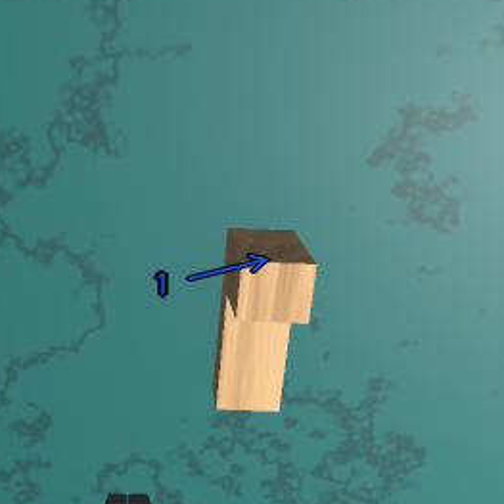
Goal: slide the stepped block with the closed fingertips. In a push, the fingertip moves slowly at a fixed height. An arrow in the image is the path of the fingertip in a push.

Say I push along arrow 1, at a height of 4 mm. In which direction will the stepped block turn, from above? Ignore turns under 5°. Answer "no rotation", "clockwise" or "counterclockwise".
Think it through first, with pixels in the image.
The push goes from [188, 278] to [266, 259].
In the image, it goes mostly right.
The center of mass is at [258, 308]. Projected to the push's height, it's at [254, 298].
The push's line passes above the center of mass.
Pushing right, above the center of mass, turns it clockwise.
Answer: clockwise
